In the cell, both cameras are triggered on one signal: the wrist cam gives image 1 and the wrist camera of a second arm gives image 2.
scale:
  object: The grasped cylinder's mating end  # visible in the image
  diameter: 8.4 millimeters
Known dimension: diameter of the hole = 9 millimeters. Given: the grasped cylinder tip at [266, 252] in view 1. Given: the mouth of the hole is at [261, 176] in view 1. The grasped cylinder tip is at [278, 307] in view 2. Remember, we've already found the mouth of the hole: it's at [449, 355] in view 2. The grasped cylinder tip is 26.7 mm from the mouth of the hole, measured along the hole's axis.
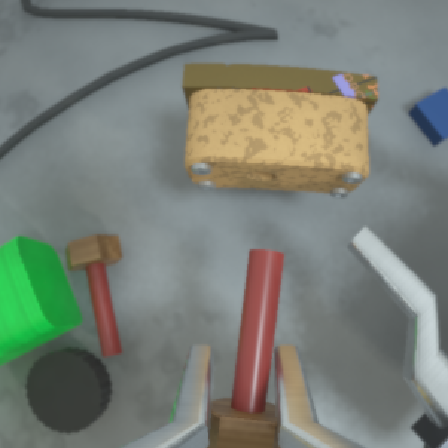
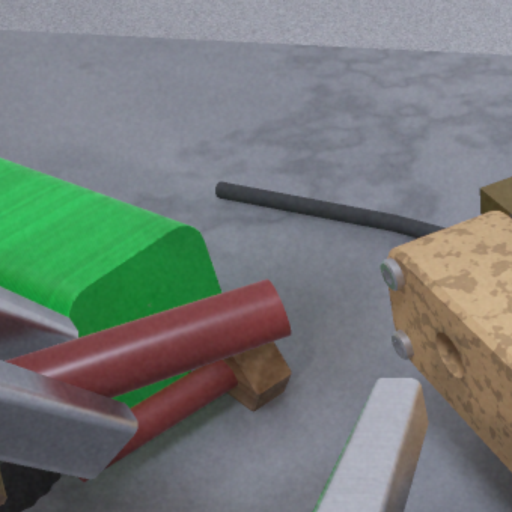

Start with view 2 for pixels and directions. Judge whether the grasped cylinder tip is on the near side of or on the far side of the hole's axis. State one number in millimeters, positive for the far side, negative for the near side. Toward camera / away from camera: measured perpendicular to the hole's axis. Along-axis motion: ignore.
-18.5

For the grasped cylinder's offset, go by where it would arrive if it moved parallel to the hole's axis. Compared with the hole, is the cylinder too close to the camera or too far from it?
Too close

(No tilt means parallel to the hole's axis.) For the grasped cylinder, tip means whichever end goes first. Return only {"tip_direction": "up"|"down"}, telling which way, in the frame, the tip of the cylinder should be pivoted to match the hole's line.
{"tip_direction": "up"}

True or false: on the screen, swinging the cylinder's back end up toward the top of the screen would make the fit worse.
True
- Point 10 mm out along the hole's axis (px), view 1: [259, 207]
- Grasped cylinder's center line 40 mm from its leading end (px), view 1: [246, 418]
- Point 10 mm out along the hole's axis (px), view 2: [399, 378]
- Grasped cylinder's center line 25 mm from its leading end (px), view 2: [78, 373]
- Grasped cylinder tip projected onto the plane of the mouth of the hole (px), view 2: [444, 243]
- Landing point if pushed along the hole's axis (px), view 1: [270, 146]

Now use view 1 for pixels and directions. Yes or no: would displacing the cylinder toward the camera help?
No

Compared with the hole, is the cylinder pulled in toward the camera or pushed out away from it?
Pulled in
